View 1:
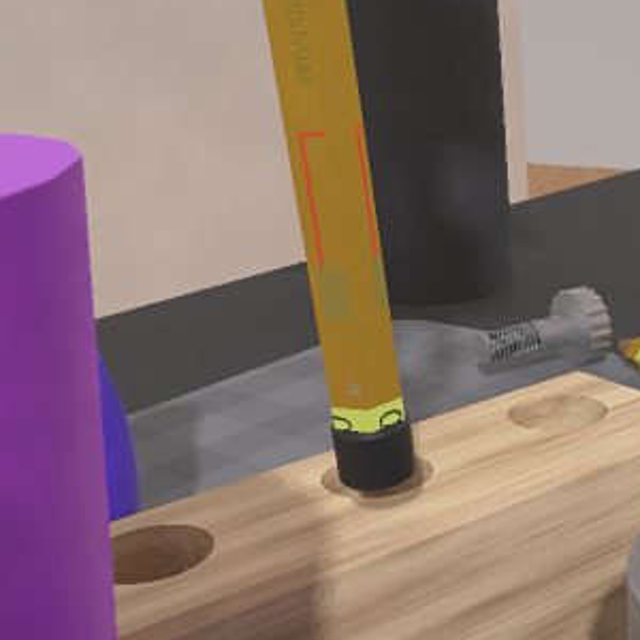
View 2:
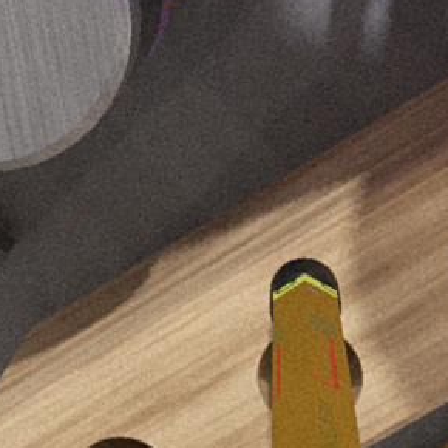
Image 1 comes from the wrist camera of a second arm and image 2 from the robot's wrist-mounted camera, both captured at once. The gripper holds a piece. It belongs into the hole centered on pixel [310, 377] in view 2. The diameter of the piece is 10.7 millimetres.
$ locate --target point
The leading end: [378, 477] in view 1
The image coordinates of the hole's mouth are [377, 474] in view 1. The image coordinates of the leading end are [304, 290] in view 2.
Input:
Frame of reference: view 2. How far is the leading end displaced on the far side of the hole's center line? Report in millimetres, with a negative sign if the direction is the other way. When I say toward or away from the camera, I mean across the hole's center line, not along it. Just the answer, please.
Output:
-17.2
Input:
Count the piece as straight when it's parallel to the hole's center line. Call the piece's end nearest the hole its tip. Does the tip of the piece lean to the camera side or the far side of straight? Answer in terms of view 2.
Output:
It leans to the far side, by 4°.
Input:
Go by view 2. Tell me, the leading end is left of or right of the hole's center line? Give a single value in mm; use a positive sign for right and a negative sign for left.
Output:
-1.5
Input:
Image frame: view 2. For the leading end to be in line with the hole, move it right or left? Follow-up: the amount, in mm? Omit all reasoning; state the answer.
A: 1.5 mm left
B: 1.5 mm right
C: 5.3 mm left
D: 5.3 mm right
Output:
B
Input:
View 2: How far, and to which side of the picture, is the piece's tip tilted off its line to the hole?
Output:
2° to the left
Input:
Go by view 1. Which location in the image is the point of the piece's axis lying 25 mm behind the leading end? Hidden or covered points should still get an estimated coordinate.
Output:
[352, 306]
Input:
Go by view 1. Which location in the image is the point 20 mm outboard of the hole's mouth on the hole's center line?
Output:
[364, 350]
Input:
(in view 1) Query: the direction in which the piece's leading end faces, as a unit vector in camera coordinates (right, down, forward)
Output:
[0.10, 0.91, 0.40]
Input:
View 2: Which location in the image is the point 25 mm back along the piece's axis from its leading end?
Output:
[308, 348]
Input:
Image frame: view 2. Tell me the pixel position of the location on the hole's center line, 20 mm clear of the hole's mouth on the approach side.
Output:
[307, 440]
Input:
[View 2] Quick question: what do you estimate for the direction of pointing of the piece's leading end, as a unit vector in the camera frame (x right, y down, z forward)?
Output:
[0.01, 0.00, 1.00]
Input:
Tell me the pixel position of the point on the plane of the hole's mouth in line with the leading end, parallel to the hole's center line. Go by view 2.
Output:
[305, 273]
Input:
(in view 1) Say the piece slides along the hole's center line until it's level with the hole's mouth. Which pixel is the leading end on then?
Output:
[383, 523]
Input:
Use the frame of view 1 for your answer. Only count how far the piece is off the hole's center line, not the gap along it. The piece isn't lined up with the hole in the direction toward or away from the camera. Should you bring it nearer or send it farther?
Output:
Farther
